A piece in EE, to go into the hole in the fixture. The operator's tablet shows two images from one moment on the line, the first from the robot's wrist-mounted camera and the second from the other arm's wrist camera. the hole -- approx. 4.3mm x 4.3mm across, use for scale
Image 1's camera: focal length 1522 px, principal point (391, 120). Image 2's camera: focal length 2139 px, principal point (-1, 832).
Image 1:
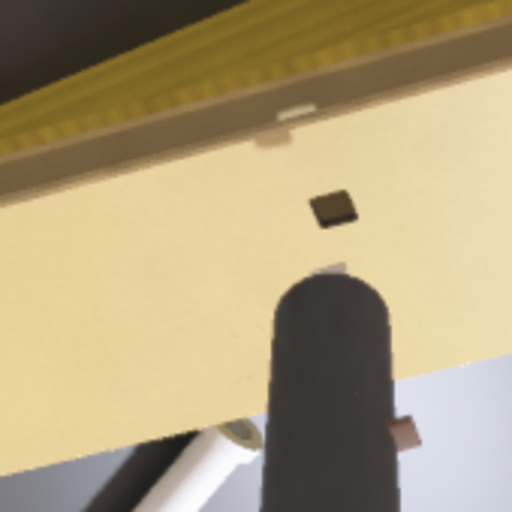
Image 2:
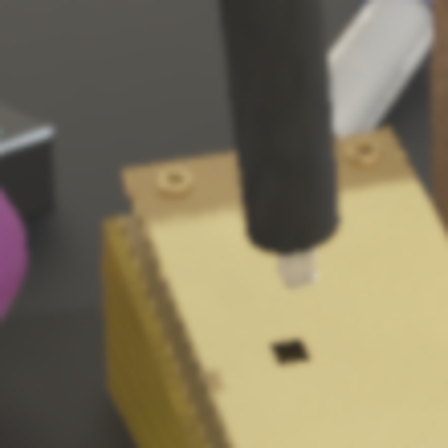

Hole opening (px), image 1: (333, 209)
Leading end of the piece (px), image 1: (332, 279)
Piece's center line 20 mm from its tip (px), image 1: (331, 405)
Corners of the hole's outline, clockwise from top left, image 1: (306, 198), (347, 188), (360, 220), (320, 230)
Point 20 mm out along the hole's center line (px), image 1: (330, 346)
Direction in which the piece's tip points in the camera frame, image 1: [-0.03, -0.43, 0.90]
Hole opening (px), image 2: (290, 351)
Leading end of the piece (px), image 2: (297, 279)
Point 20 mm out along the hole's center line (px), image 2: (305, 214)
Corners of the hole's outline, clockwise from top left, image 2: (267, 343), (302, 337), (312, 360), (277, 366)
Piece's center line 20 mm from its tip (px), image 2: (283, 131)
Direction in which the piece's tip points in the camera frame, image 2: [0.18, 0.60, 0.78]
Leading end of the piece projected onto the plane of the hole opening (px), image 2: (289, 351)
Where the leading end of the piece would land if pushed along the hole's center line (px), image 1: (333, 209)
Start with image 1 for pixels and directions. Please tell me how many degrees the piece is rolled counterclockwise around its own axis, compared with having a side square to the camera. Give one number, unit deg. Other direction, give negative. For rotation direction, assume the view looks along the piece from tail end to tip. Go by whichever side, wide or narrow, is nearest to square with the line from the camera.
19
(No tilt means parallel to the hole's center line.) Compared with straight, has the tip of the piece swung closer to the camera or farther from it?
farther
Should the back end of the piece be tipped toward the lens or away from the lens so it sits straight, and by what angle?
Away from the lens, 9°
